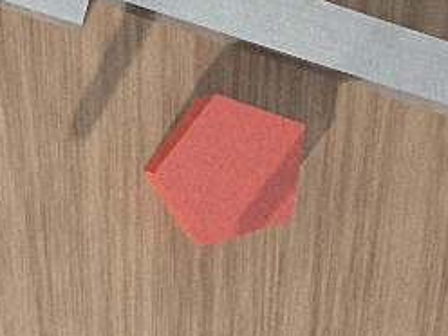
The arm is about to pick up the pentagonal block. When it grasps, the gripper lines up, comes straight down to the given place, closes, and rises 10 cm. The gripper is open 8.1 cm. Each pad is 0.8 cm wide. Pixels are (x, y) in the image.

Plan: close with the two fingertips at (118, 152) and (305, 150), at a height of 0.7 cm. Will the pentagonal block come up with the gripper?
Yes.
